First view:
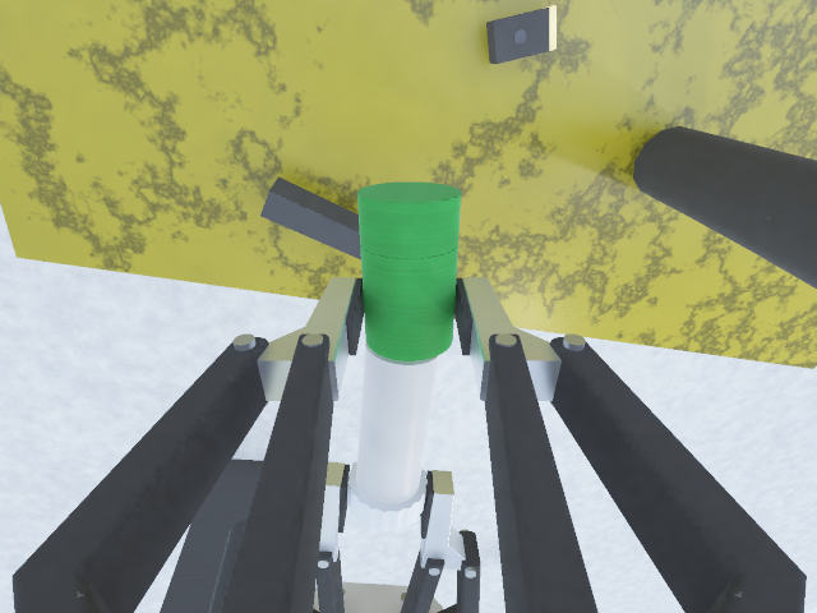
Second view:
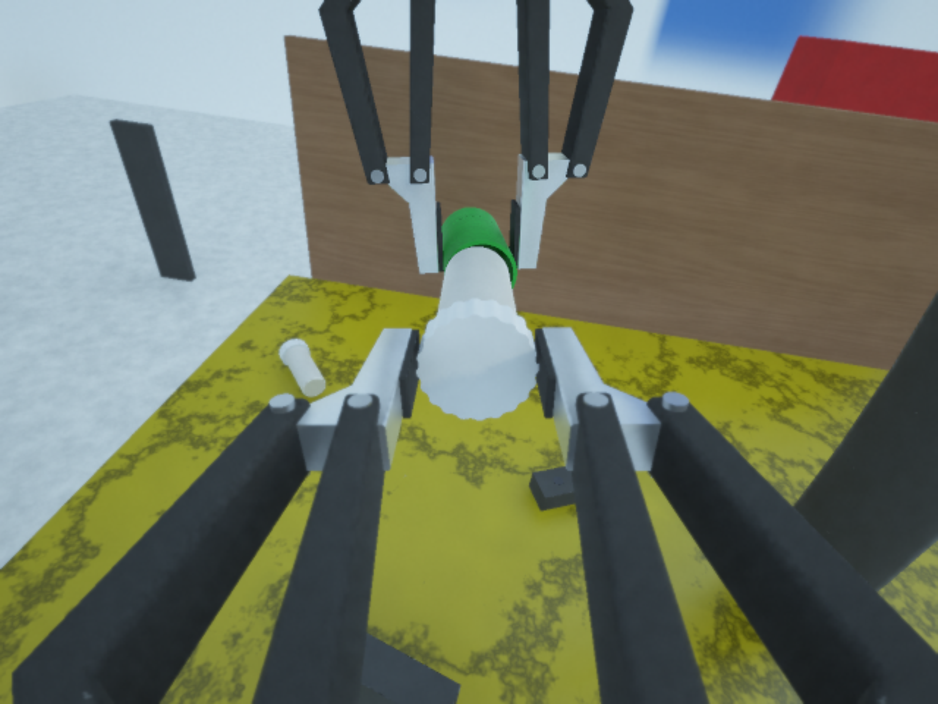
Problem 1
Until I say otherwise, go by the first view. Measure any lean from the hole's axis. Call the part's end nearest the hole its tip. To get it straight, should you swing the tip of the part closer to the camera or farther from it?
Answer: closer
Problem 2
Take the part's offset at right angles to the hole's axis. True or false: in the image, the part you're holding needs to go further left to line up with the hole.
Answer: False
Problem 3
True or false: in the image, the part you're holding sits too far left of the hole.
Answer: True
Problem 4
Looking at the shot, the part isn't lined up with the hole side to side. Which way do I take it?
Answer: Right
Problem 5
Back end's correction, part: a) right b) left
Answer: a
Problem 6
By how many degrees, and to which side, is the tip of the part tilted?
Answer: 6.1° to the right
